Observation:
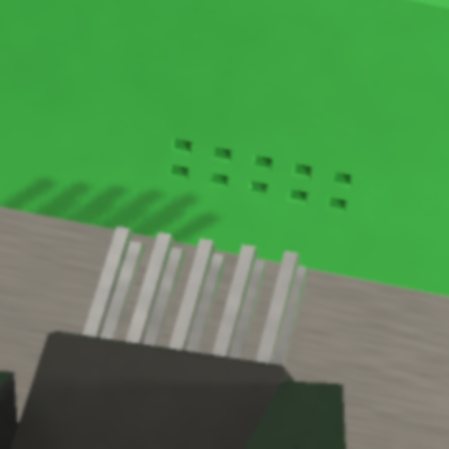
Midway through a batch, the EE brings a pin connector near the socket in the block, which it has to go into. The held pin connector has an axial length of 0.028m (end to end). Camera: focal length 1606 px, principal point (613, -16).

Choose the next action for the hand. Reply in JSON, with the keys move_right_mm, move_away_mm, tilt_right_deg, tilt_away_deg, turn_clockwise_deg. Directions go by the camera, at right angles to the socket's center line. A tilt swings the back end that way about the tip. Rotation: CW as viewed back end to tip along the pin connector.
{"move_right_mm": 1.4, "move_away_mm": 1.8, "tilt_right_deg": -1, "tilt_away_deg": -21, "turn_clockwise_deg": 14}
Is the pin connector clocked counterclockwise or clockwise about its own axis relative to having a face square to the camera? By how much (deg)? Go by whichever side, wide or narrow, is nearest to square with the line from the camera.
19° counterclockwise
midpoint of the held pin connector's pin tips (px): (213, 249)
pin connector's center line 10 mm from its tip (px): (165, 418)
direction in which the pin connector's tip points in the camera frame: [0.16, -0.87, 0.46]
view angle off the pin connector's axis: 75°
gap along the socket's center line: 8 mm
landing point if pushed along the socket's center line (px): (243, 152)
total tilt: 21°
